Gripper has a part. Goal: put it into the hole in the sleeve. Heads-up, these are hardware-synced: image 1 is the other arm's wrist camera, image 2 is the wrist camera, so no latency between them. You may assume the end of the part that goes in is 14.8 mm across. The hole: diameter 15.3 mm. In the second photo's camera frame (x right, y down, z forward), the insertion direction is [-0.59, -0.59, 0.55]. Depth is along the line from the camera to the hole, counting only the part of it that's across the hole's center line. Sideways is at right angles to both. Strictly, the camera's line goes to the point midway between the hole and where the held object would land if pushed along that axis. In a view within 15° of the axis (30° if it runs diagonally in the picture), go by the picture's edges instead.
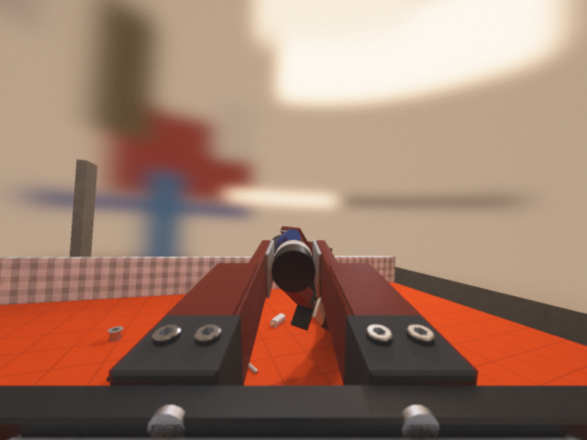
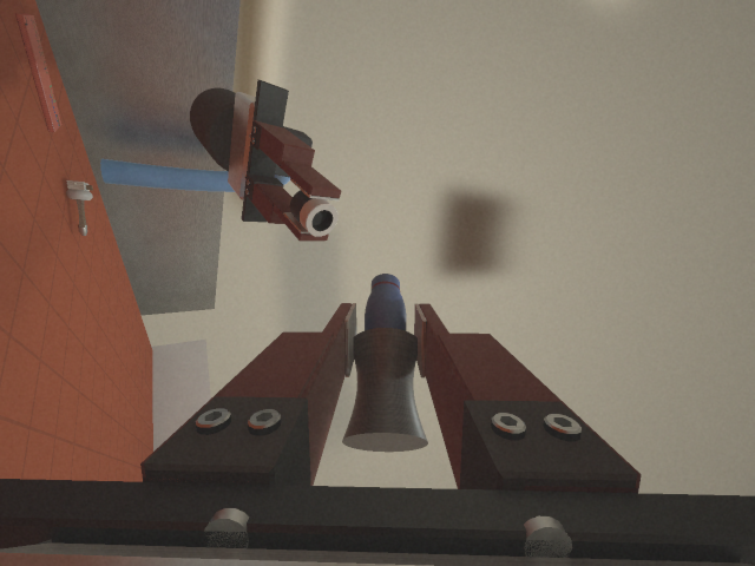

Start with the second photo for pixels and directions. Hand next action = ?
Tilt the part's back end 33 deg up in the image and 18 deg away from the camera, pivoting on its tip. Then guide it straight in.

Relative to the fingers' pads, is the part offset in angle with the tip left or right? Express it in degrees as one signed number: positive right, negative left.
0
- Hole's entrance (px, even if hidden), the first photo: (293, 258)
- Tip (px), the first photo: (293, 236)
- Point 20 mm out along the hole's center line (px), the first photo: (293, 249)
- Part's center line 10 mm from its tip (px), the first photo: (290, 239)
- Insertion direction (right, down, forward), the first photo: [0.00, 0.14, -0.99]
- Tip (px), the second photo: (385, 282)
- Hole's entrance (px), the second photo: (322, 220)
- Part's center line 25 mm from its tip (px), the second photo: (385, 323)
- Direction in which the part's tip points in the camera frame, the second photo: [0.02, -0.77, 0.64]
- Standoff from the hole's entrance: 67.6 mm
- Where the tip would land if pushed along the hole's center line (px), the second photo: (322, 221)
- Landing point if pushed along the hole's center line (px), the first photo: (293, 258)
